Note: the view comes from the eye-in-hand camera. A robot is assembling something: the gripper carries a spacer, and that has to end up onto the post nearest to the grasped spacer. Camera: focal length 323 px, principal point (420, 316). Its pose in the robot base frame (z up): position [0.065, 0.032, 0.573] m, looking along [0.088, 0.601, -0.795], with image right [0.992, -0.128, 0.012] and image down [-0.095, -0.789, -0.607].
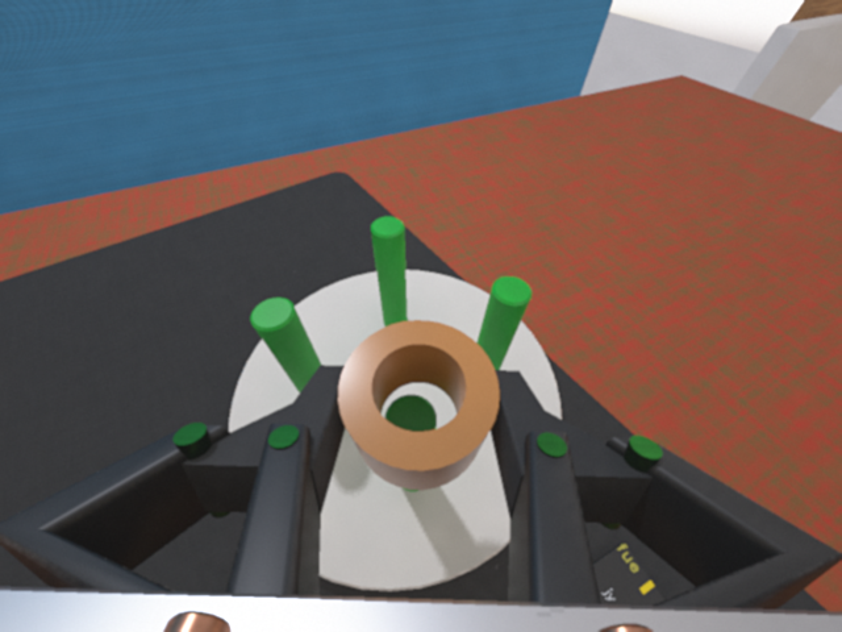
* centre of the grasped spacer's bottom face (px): (418, 418)
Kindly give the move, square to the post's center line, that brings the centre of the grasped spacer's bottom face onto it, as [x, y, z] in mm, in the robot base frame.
[-2.0, 1.4, 0.0]
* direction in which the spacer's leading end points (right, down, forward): [0.00, 0.61, 0.79]
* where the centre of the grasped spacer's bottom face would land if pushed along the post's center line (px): (418, 422)
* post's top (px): (410, 417)
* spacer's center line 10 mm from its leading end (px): (418, 402)
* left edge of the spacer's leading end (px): (354, 419)
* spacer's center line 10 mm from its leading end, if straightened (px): (419, 402)
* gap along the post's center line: 3.2 mm
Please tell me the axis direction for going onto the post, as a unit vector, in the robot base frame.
[0.00, 0.00, -1.00]
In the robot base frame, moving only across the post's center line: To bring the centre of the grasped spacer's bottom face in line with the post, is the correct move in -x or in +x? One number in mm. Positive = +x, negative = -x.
-2.0
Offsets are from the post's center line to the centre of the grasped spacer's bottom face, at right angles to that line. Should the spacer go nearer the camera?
No
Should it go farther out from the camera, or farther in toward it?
Farther out from the camera, 1.2 mm.
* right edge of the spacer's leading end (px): (483, 416)
